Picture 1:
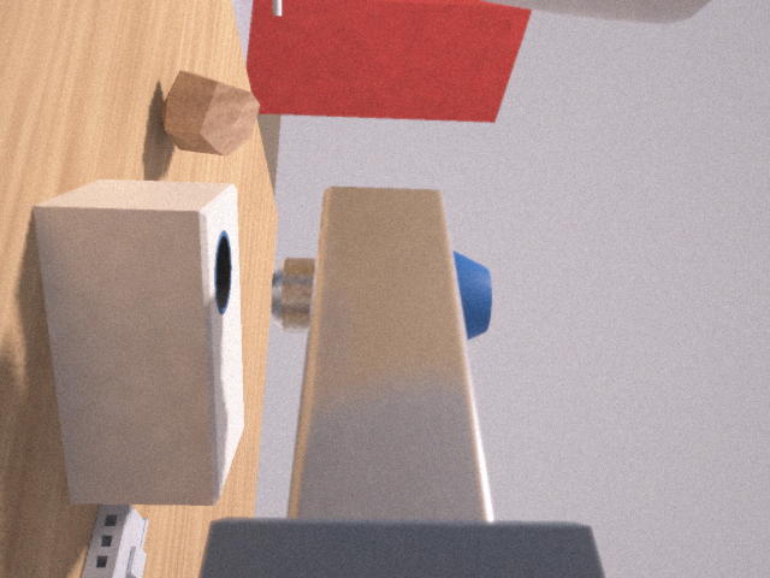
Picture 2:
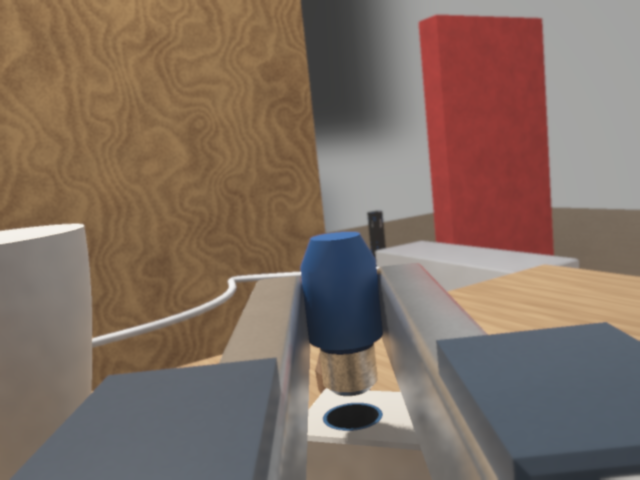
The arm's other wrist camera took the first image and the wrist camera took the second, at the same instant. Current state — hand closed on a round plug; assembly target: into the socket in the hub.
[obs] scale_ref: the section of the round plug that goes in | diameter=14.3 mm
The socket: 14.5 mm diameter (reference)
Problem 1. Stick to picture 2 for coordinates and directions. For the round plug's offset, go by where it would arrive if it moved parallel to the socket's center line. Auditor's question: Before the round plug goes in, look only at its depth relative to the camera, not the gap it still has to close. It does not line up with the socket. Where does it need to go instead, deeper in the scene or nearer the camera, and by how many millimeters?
Deeper in the scene, 5.9 mm
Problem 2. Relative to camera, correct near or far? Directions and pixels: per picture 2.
Far
